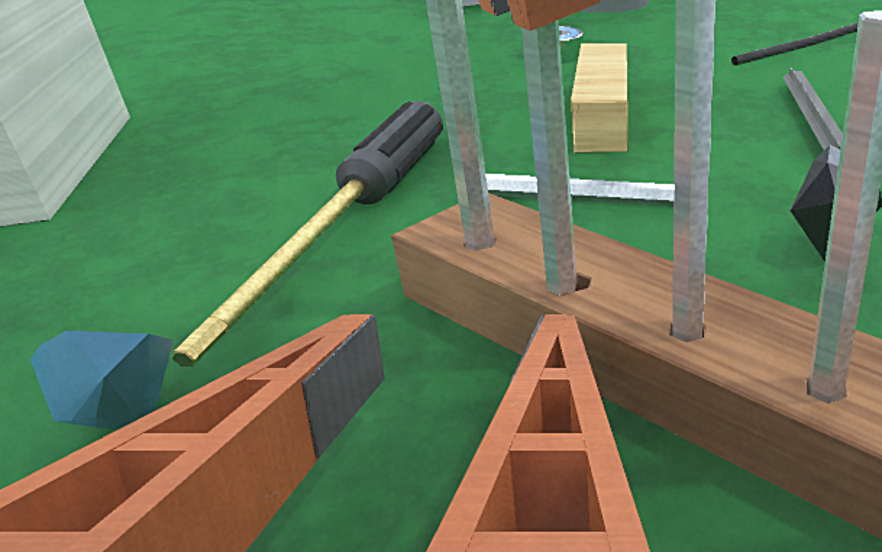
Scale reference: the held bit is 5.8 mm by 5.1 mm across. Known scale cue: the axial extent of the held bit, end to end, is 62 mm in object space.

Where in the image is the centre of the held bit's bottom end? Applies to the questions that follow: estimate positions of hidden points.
(562, 287)

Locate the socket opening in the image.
(574, 281)

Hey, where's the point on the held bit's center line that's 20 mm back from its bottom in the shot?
(554, 188)

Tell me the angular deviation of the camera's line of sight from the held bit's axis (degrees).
56.7

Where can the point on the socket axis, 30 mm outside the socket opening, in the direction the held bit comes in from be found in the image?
(563, 128)

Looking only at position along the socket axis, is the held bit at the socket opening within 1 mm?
yes

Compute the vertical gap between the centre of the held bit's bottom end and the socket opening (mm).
0

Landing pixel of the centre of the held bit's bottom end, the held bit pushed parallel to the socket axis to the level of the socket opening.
(562, 288)

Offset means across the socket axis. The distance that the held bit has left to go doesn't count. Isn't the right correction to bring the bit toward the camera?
No

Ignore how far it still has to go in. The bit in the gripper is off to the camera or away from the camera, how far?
To the camera, 2 mm.

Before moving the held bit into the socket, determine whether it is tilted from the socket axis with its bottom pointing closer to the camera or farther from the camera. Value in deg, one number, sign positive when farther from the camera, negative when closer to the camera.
0.0

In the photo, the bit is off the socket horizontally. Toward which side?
The left side

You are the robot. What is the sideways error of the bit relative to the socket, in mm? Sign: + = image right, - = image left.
-2 mm

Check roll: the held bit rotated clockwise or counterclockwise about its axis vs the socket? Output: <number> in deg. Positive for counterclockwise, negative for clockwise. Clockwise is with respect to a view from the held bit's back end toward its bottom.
4.6

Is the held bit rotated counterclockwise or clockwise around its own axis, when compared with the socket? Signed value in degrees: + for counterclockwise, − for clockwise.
4.6

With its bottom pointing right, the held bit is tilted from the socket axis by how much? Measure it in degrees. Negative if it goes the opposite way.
0.0
